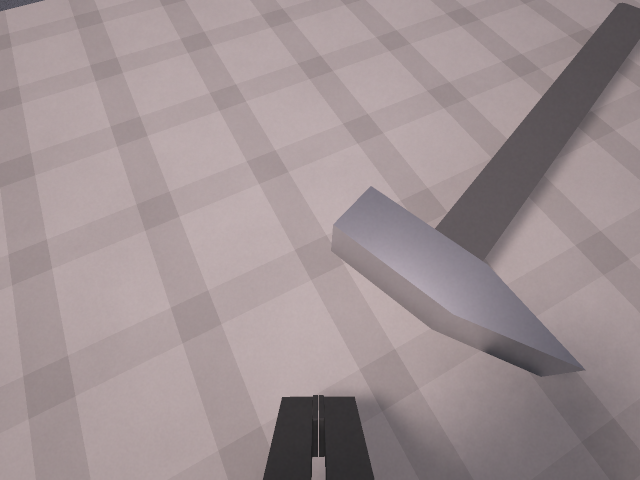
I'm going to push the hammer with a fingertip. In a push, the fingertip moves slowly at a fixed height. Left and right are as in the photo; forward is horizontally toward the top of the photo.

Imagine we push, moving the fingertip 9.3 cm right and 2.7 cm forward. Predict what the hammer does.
It slides, and turns counterclockwise by about 15° (seen from above).
